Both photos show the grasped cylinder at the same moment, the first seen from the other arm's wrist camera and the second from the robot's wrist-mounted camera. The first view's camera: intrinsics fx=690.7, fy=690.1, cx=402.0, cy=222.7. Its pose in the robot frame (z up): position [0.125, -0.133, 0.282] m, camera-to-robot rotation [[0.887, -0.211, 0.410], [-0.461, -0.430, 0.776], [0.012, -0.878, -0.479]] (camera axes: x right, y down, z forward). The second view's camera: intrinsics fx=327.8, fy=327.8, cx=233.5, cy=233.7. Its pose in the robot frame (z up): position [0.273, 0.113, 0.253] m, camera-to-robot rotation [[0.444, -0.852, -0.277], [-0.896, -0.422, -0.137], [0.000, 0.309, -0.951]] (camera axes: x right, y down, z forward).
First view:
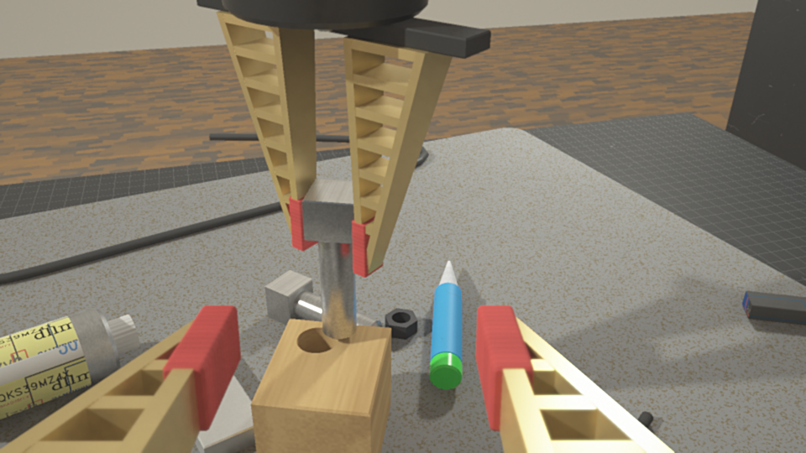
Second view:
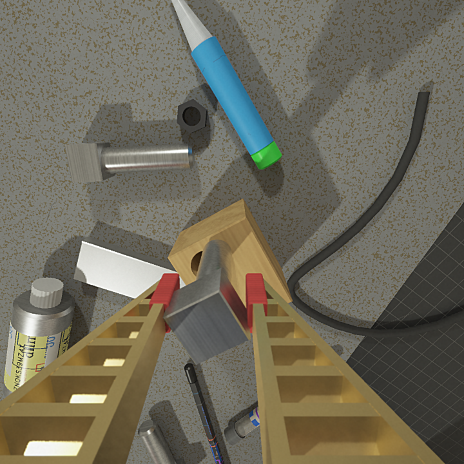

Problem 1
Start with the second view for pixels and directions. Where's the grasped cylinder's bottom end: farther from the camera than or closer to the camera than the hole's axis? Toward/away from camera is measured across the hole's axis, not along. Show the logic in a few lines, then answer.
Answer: The second view: leading end at (217, 251), hole at (207, 265)
The first view: leading end at (339, 331), hole at (317, 340)
Let g be the gap along the axis, d the offset away from the second view's camera, and s the offset to the right in the second view
s ≈ 3.9 mm
In the second view it looks -8.0 mm out along the axis: 0.41 g + 0.91 d - 0.03 s = -8.0
In the first view it looks 2.7 mm out along the axis: 0.79 g - 0.36 d - 0.5 s = 2.7
Solving: g = 1.6 mm, d = -9.4 mm
Answer: closer
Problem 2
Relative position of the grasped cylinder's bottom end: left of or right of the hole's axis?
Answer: right
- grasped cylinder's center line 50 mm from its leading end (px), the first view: (335, 232)
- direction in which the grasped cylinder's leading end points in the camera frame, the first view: [-0.01, 0.88, 0.48]
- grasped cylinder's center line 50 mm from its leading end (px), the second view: (211, 300)
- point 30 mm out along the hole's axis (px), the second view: (202, 293)
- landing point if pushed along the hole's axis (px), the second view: (217, 250)
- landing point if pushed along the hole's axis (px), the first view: (339, 334)
